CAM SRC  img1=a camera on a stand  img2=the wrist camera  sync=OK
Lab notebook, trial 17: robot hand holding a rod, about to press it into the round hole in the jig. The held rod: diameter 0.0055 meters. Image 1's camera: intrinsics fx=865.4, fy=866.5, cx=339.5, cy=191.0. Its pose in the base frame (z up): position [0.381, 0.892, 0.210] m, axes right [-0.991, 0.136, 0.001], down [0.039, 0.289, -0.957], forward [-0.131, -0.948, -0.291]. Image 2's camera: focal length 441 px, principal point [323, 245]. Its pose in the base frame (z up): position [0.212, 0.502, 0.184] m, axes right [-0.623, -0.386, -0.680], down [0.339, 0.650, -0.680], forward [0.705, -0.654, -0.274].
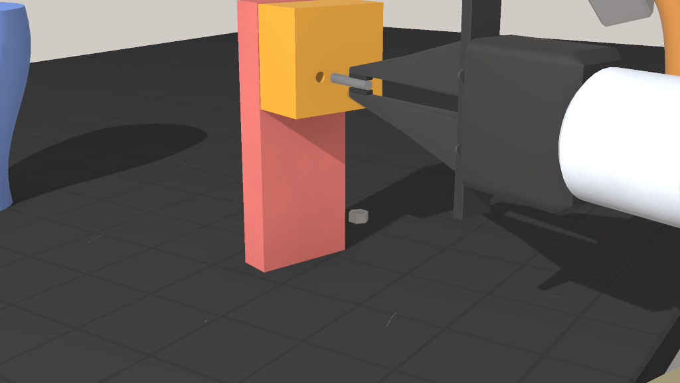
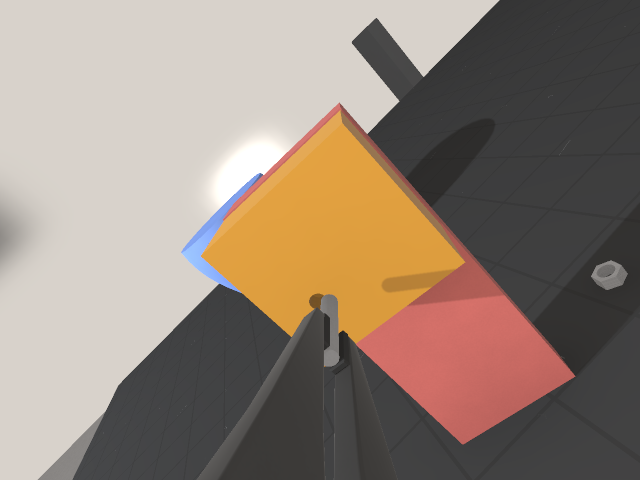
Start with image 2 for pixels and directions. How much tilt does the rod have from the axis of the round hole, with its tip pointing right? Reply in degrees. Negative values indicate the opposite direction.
0

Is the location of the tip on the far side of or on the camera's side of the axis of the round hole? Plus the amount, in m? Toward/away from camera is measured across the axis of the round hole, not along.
Camera's side, 0.003 m

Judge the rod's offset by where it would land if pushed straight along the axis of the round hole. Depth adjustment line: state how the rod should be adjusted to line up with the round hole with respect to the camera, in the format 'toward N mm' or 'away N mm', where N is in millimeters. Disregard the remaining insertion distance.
away 3 mm
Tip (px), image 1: [333, 77]
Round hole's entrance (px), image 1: [320, 77]
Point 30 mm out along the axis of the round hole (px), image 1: [354, 84]
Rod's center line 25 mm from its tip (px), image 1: [362, 84]
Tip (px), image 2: [329, 301]
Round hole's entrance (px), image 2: [318, 301]
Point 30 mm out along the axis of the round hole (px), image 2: [315, 356]
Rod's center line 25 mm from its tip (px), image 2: [328, 347]
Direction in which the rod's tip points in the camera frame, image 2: [0.02, -0.39, 0.92]
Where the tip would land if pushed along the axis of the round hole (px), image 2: [329, 293]
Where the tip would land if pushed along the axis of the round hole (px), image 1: [327, 76]
